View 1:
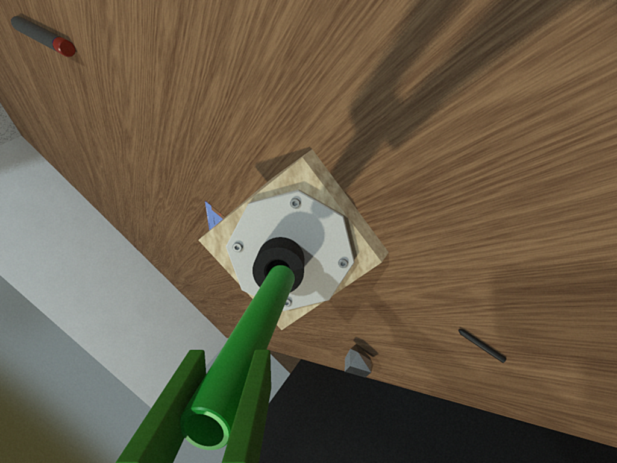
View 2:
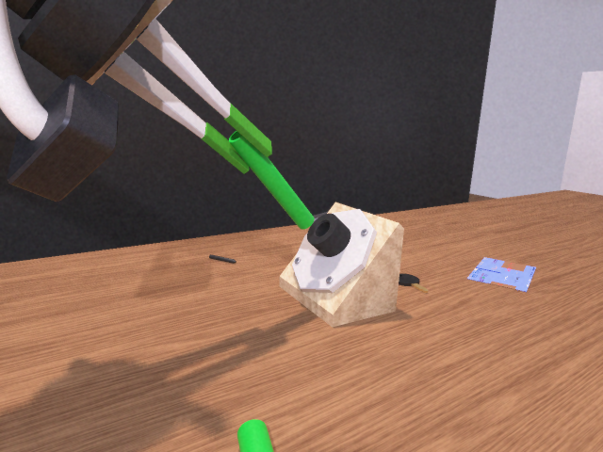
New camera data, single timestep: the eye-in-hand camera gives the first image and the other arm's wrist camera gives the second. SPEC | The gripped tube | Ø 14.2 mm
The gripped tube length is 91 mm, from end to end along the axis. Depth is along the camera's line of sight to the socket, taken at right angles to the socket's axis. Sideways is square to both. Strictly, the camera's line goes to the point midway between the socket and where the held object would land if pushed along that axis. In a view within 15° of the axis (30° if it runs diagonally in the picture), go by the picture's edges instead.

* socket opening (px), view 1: [278, 271]
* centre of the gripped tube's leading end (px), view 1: [281, 277]
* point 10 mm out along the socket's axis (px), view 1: [276, 279]
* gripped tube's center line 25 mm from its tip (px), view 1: [269, 301]
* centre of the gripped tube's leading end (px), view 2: [306, 222]
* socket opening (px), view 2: [321, 228]
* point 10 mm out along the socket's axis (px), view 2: [314, 221]
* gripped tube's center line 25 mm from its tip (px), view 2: [289, 201]
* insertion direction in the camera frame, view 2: [0.62, 0.57, 0.53]
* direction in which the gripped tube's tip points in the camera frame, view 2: [0.51, 0.63, 0.59]
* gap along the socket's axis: 16.1 mm
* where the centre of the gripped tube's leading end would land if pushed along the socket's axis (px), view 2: [318, 233]
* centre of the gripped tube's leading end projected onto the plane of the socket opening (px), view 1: [283, 265]
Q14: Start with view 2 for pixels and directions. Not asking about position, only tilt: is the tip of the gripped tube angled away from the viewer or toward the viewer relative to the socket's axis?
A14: away
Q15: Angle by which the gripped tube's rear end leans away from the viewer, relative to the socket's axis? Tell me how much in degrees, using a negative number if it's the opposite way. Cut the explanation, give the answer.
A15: -4
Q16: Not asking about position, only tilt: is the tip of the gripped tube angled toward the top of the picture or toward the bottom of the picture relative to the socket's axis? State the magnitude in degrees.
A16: down, 7 degrees
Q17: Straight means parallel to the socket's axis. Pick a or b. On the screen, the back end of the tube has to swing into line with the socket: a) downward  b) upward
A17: a
